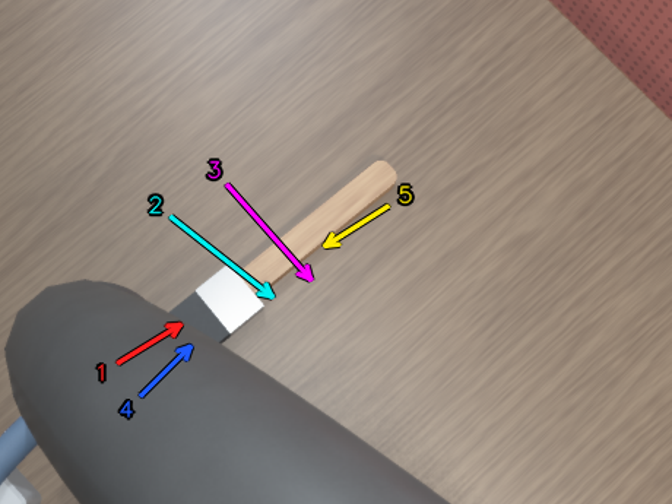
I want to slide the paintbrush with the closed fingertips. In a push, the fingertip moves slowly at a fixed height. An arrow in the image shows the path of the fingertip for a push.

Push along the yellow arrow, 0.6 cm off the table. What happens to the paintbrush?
It slides along with almost no turn.
